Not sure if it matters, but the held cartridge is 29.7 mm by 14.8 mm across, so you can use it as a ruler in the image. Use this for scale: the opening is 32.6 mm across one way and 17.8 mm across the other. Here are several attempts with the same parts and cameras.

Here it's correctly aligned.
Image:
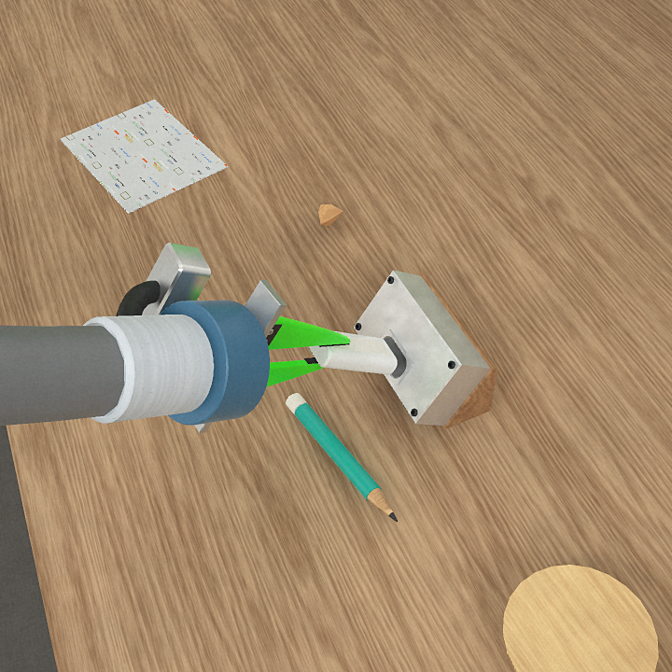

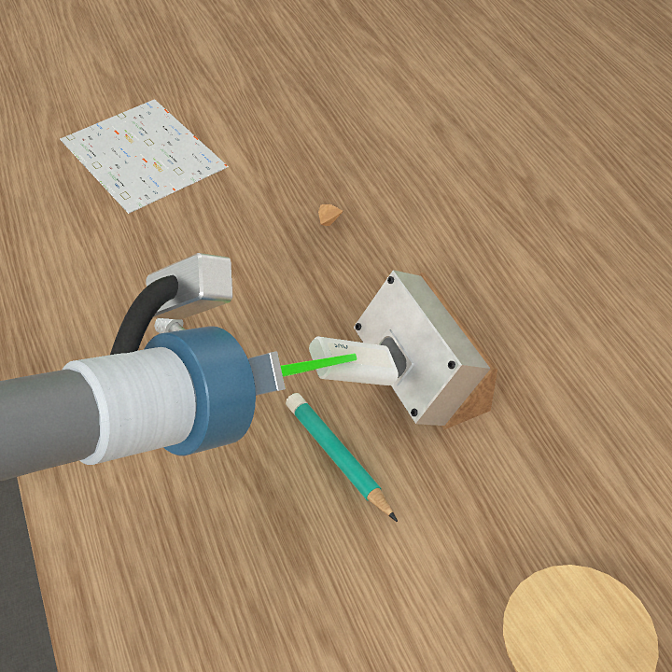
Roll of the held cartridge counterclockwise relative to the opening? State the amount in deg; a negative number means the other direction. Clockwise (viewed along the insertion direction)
-12

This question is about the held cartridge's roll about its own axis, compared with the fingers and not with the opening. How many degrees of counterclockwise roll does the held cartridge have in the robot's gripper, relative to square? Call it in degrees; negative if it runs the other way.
25

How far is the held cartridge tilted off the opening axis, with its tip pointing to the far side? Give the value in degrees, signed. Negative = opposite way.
0
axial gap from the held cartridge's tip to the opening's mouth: 10.2 mm

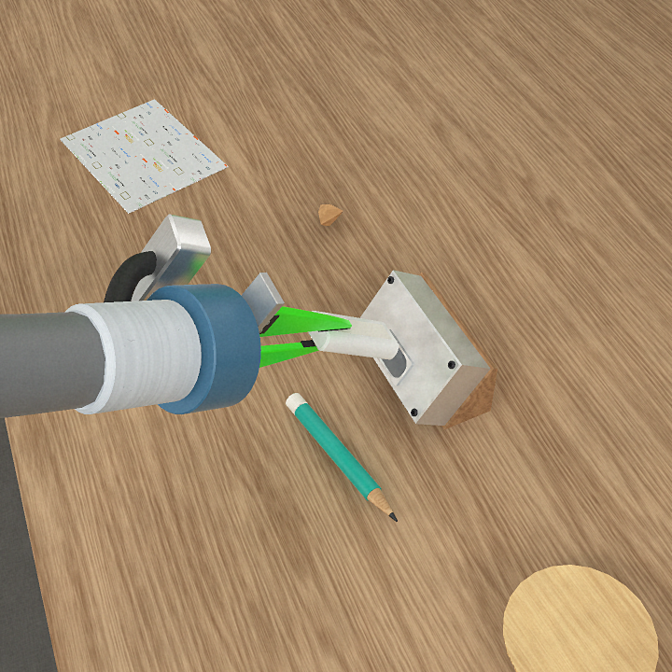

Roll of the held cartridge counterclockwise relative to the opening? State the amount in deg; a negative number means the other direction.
-1

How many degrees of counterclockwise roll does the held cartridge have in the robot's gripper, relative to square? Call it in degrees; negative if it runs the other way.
10

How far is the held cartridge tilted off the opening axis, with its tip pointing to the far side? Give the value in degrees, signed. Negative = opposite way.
0
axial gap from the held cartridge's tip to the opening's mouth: 21.9 mm

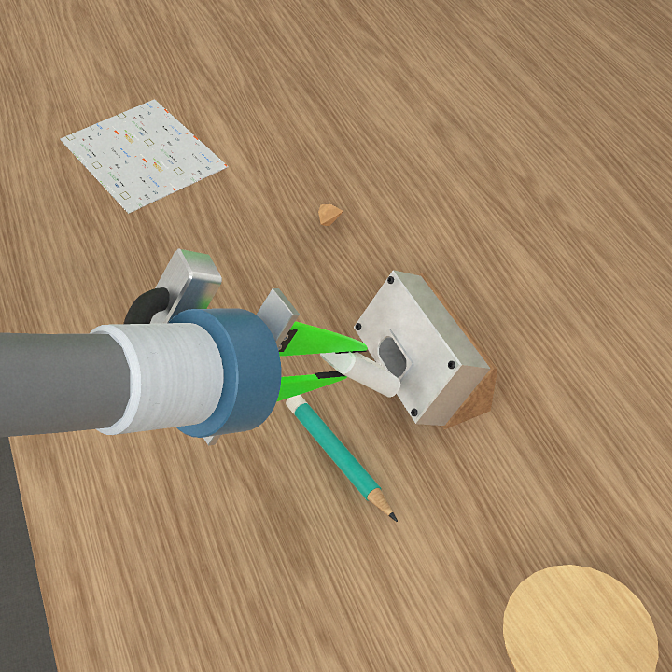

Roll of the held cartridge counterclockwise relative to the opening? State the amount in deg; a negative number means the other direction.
15

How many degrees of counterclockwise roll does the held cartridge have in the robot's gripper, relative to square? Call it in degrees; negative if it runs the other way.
14

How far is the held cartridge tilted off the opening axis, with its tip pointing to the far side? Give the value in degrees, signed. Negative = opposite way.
14
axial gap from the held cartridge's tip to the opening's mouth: 11.9 mm

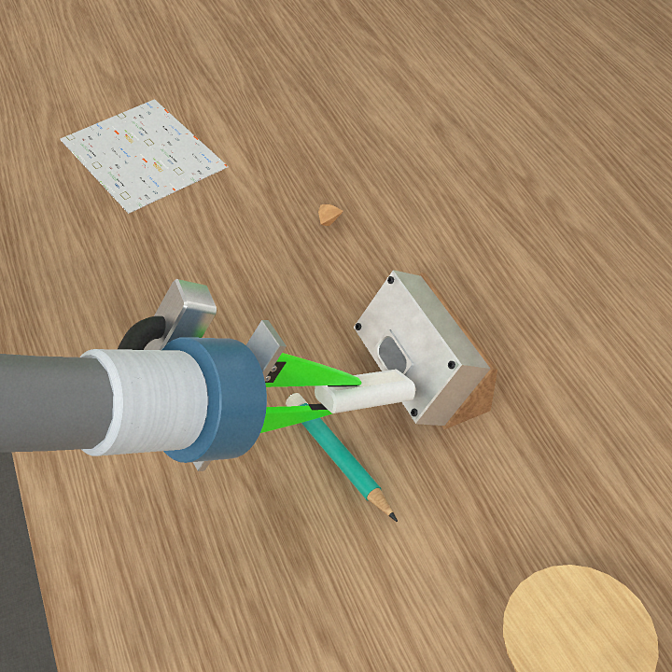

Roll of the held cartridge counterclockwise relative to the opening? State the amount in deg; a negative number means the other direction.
21

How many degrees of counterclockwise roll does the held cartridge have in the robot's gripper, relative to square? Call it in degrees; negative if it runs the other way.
20

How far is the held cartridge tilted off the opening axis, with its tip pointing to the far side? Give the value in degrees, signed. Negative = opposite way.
-12
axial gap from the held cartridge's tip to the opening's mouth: 5.5 mm
